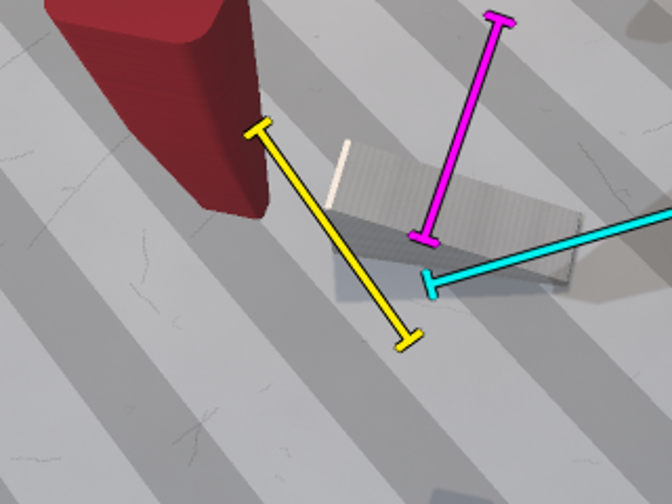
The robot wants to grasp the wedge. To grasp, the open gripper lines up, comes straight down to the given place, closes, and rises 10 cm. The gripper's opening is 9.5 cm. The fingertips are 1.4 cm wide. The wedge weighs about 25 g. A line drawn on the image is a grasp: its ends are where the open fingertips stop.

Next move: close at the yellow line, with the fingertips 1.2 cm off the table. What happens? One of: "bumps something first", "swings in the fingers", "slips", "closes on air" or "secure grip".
slips
